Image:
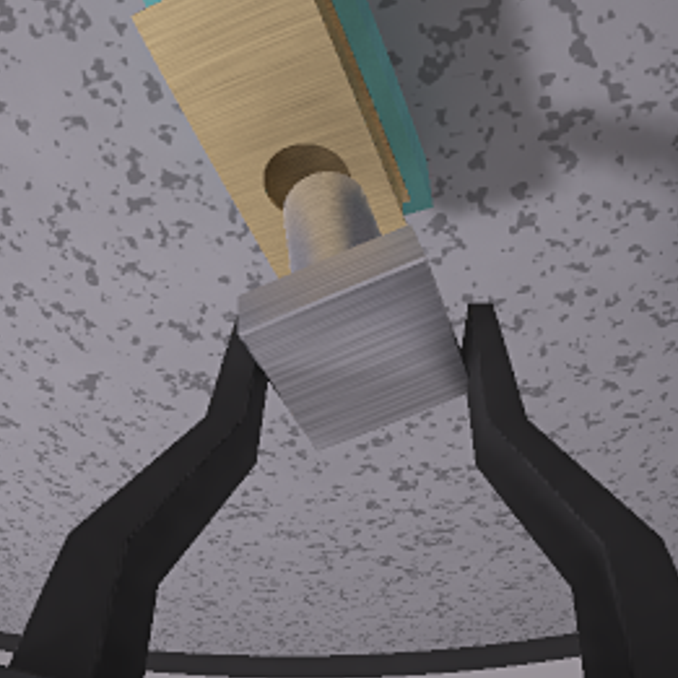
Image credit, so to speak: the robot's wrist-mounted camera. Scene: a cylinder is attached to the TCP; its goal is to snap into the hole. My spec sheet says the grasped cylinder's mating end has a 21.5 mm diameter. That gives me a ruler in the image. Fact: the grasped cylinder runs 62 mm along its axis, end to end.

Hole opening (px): (306, 182)
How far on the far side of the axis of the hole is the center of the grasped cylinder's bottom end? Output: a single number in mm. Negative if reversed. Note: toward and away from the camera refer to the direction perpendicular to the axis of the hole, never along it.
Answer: -6.8
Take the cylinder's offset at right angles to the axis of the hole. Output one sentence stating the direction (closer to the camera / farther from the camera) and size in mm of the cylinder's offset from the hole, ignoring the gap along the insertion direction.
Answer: The cylinder is 6.8 mm closer to the camera.
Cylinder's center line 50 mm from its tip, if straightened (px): (311, 353)
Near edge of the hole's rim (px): (311, 144)
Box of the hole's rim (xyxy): [263, 143, 351, 218]
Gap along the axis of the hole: 21.3 mm
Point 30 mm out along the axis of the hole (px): (297, 246)
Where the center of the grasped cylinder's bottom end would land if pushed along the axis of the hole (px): (329, 164)
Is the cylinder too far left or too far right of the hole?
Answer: right
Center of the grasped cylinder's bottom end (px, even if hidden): (325, 207)
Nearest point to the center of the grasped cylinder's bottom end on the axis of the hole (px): (300, 226)
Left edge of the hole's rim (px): (263, 177)
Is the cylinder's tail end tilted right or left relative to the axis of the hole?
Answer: Right
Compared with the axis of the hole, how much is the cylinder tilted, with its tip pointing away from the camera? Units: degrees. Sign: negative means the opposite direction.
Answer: 9
